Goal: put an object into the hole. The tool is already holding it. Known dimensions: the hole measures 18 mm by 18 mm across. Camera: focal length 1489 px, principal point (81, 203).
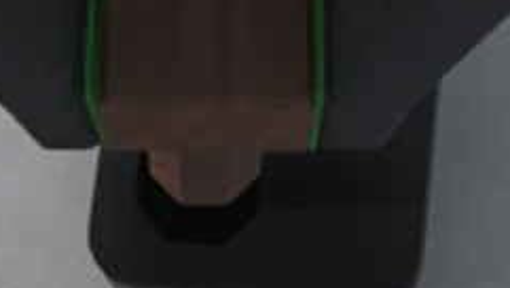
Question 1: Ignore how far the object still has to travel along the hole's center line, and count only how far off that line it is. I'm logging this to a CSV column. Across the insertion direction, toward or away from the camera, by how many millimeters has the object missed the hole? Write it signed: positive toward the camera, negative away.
-3.5
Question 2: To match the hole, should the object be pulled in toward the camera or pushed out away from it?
Pulled in
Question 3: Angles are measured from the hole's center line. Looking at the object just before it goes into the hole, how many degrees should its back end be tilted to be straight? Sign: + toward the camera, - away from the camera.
+2°
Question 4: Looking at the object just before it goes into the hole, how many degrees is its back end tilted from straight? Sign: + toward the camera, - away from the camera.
-2°
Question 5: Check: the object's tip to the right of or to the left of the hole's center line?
Right
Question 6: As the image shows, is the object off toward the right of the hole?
Yes
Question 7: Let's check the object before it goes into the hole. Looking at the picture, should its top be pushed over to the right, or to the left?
Left
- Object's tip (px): (205, 153)
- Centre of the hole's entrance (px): (201, 182)
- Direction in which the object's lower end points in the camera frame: [0.07, 0.28, 0.96]
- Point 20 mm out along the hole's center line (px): (190, 145)
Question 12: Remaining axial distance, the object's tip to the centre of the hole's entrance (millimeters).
Hard to tell from nearly end-on: about 0 to 11 mm. A look from the side would settle it.
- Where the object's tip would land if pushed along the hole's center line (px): (206, 156)
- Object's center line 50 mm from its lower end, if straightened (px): (173, 35)
